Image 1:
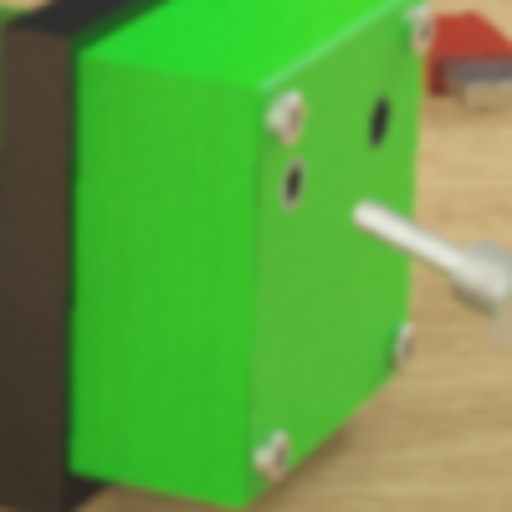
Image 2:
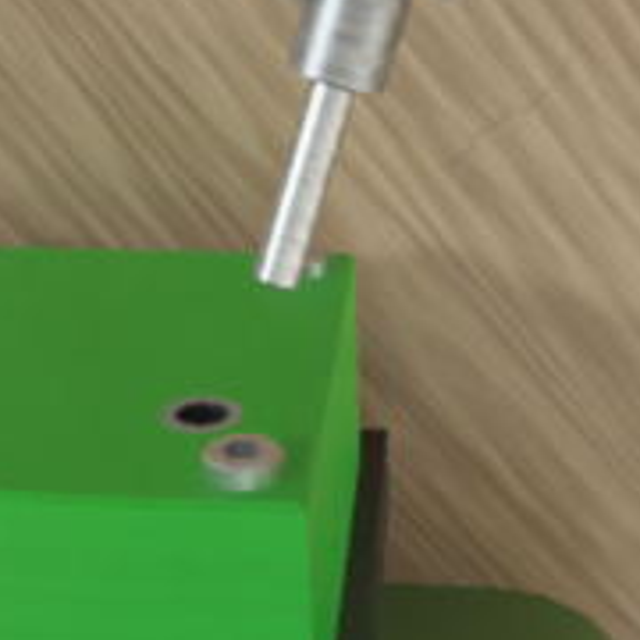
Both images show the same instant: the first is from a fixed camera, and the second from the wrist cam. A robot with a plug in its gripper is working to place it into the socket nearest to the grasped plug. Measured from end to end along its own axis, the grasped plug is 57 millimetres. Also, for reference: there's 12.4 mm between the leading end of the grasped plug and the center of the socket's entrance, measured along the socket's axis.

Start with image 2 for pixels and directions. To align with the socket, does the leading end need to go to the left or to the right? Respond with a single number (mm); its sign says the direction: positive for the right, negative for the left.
-6.7
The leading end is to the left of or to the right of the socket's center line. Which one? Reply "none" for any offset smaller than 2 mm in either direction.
right
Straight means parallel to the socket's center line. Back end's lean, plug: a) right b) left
a
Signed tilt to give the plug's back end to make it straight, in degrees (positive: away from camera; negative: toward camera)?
-6°
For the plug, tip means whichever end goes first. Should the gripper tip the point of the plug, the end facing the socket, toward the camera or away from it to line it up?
Away from it
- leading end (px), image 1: [361, 214]
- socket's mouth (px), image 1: [292, 183]
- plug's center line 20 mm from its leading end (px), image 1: [485, 278]
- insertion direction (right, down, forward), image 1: [-0.91, -0.18, 0.37]
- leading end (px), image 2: [274, 284]
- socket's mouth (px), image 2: [201, 414]
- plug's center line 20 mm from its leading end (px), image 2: [342, 54]
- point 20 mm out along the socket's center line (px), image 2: [189, 194]
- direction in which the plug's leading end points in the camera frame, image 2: [-0.29, 0.96, 0.04]
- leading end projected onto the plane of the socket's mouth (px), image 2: [280, 419]
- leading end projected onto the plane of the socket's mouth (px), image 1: [270, 196]
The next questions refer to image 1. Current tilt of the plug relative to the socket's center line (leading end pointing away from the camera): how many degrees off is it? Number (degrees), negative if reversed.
13
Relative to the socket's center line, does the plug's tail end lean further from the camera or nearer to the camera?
nearer
